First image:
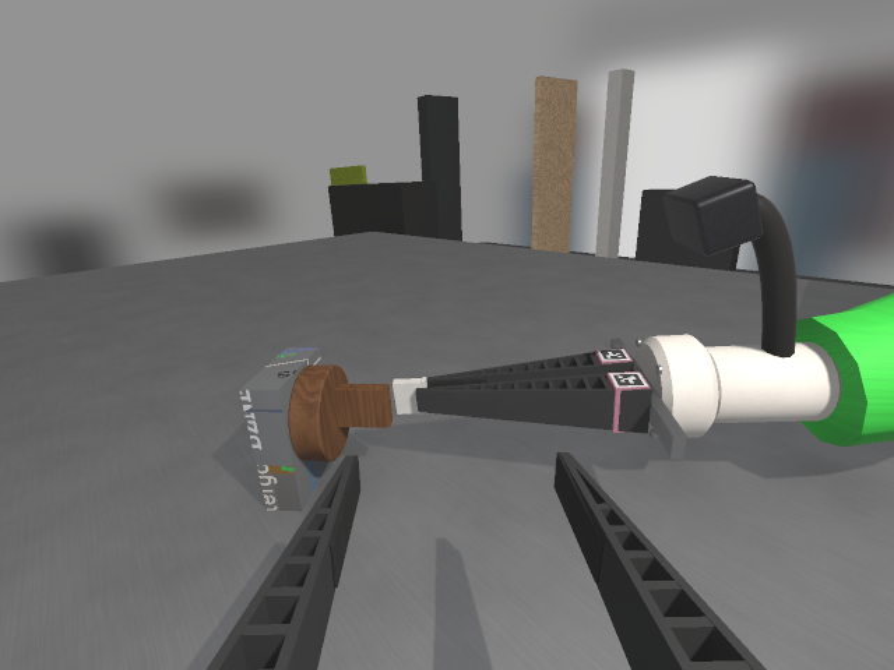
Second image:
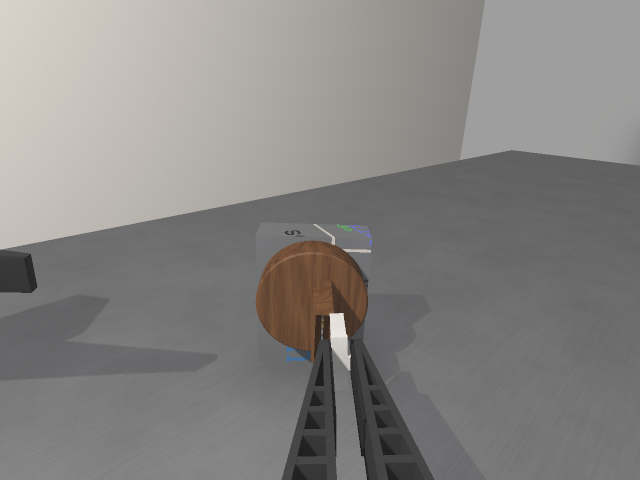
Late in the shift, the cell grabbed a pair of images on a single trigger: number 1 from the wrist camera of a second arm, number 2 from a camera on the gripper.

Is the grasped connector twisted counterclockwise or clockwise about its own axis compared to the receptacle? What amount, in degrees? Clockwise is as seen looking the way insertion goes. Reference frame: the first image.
counterclockwise, 4°
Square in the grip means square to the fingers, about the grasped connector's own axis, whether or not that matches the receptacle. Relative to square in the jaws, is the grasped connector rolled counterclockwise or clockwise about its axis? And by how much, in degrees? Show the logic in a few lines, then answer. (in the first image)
Across its leading end, its midline runs from [392, 381] to [397, 411]
Square in the fingers, that would run from [392, 381] to [397, 412]
So it's rolled about 1° counterclockwise
Answer: counterclockwise, 1°
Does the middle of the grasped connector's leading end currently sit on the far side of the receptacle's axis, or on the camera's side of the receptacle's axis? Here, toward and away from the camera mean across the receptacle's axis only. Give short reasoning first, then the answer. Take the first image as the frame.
The first image: leading end at [395, 396], receptacle at [389, 406]
The second image: leading end at [337, 335], receptacle at [322, 337]
Let g be the gap along the axis, d the offset away from the first image's camera, and s the offset downward in the first image
s ≈ -5.3 mm
In the first image it looks 3.3 mm out along the axis: 0.98 g + 0.22 d = 3.3
In the second image it looks 6.1 mm across the axis (right is positive): 0.85 d - 0.53 s = 6.1
Solving: g = 2.5 mm, d = 3.9 mm
Answer: far side
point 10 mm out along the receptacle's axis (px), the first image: [406, 406]
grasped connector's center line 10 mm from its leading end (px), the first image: [411, 396]
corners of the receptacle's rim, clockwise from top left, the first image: [389, 386], [392, 419], [390, 424], [386, 391]
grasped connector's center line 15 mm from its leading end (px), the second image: [339, 356]
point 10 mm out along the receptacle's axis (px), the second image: [322, 352]
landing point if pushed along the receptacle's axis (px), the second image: [336, 332]
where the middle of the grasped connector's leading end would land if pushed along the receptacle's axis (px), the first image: [391, 396]
